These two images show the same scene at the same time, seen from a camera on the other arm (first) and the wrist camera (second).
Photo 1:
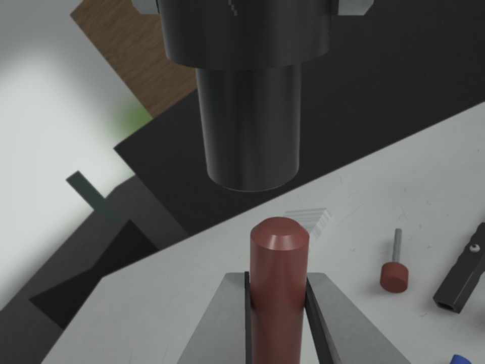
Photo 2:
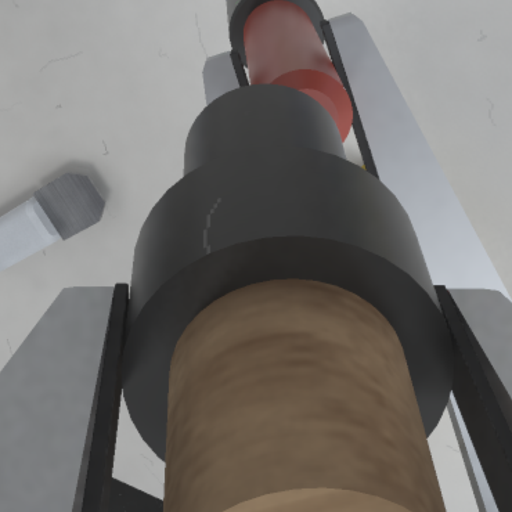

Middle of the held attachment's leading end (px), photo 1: (252, 167)
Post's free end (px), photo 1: (280, 225)
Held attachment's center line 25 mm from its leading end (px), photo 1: (246, 31)
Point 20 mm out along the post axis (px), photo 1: (284, 129)
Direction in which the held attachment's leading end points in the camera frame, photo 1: [0.05, 0.84, 0.53]
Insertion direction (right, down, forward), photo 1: [0.00, 0.93, 0.38]
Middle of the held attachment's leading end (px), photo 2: (263, 154)
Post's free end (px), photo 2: (305, 120)
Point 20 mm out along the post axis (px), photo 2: (322, 174)
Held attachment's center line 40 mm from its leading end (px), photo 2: (290, 406)
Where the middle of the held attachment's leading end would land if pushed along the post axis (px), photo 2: (258, 123)
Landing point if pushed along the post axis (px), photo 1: (252, 222)
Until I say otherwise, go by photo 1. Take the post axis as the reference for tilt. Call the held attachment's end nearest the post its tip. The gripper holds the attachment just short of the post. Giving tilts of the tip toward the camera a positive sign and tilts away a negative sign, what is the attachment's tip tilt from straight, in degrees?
-10°
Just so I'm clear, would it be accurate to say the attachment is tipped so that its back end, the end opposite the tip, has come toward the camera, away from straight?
Yes
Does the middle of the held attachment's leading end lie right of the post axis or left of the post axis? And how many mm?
Left, 6 mm
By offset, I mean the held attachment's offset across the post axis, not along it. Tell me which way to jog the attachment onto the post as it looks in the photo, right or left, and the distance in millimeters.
Right, 6 millimeters
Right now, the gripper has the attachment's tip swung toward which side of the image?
Right
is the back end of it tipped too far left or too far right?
left
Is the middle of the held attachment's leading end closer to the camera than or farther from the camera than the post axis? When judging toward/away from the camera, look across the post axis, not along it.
Farther
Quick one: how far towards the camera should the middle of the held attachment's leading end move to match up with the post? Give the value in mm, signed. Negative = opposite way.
1
